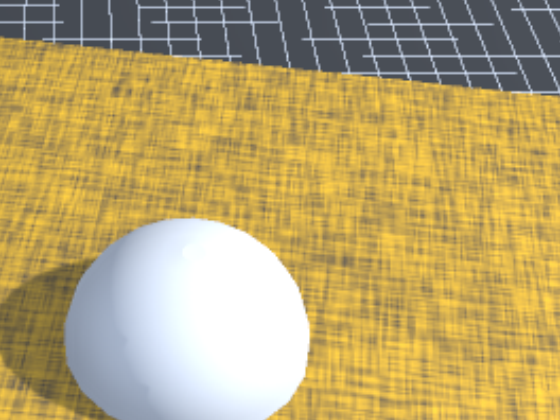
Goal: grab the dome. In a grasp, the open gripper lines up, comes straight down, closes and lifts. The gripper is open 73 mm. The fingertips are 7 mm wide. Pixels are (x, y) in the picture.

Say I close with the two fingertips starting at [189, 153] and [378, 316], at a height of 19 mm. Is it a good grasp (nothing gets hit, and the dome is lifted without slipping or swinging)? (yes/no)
no
